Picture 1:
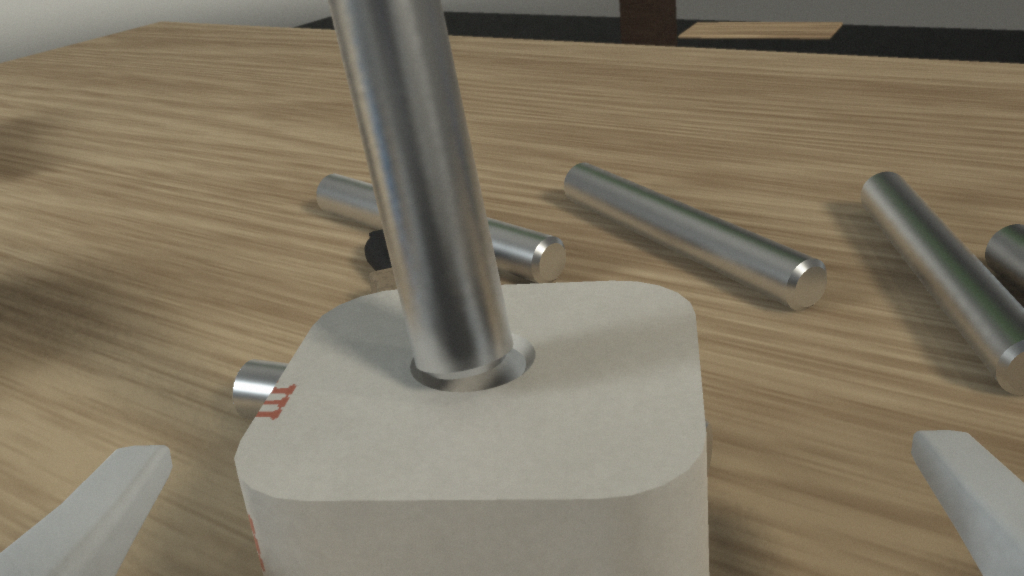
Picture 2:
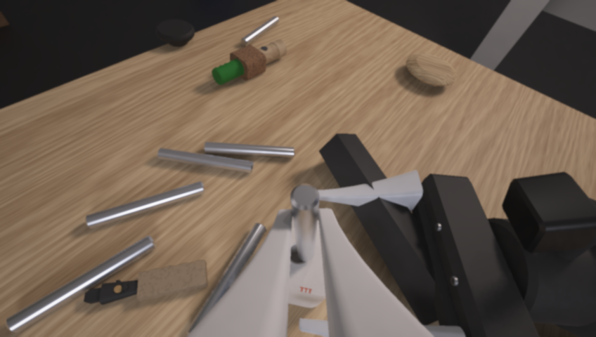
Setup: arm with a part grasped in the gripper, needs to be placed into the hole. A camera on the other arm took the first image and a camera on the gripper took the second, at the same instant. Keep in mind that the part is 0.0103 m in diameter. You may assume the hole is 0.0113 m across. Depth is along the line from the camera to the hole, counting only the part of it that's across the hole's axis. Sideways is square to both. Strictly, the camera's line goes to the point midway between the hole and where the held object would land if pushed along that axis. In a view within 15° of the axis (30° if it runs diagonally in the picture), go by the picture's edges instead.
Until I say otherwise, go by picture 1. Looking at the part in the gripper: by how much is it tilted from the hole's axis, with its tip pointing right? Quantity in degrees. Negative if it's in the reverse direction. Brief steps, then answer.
Tip at [466, 363]
30 mm back along its center line: [400, 72]
If it were straight, that would be at [428, 75]
The difference has a component of 27.4 px left
At about 10.82 px/mm, that's 27.4 / 10.82 = 2.5 mm
Its rear end leans asin(2.5 / 30) = 5° that way, so its tip points right
Answer: 5
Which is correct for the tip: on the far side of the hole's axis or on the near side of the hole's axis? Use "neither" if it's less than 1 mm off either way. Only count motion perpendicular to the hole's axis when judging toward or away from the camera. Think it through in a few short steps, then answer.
Picture 1: tip at [466, 363], hole at [472, 359]
Picture 2: tip at [306, 252], hole at [298, 252]
Let g be the gap along the axis, d the offset away from picture 1's camera, and s the offset to the right in picture 1
s ≈ -0.7 mm
In picture 1 it looks -0.4 mm out along the axis: 0.88 g + 0.48 d = -0.4
In picture 2 it looks 4.3 mm across the axis (right is positive): -0.92 d - 0.39 s = 4.3
Solving: g = 1.9 mm, d = -4.4 mm
Answer: near side
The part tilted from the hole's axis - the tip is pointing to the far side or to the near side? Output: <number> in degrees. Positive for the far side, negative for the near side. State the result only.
-9
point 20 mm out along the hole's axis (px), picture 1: [449, 183]
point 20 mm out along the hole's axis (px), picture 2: [303, 240]
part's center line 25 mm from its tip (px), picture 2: [305, 240]
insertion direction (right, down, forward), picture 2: [-0.13, 0.59, 0.80]
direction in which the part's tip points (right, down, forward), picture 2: [0.03, 0.51, 0.86]
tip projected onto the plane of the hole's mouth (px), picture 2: [305, 254]
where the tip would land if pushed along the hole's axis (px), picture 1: [469, 380]
